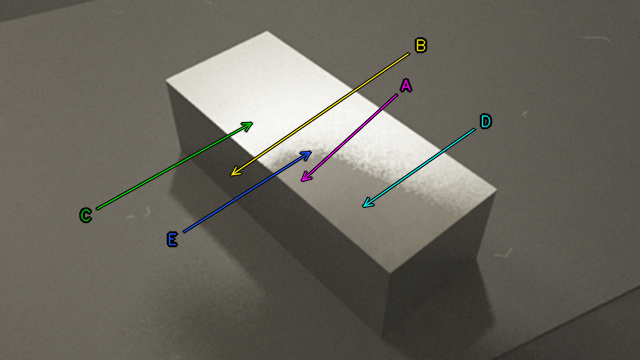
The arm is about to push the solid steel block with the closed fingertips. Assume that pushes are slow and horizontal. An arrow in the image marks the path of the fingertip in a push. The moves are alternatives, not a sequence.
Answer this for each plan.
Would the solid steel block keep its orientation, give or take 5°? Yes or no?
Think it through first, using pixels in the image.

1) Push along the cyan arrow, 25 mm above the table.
Center of mass: (317, 167)
Path: (474, 129) to (364, 206)
Looking along the push, its line passes 26 mm left of the center of mass.
Pushing on the left turns it clockwise.
Answer: No

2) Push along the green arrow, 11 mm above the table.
Center of mass: (317, 167)
Path: (97, 208) to (251, 123)
Looking along the push, its line passes 32 mm left of the center of mass.
Pushing on the left turns it clockwise.
Answer: No
